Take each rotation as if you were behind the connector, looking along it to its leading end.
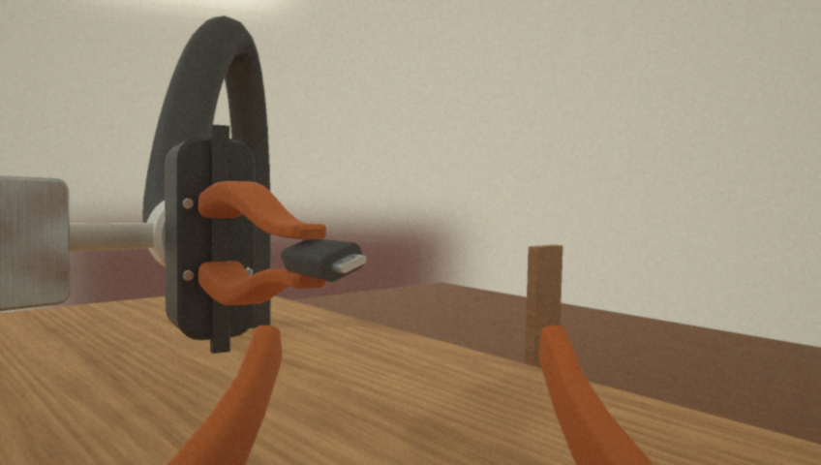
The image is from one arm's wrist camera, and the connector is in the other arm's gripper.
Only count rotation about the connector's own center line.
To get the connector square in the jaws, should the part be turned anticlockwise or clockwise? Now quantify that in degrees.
23° anticlockwise
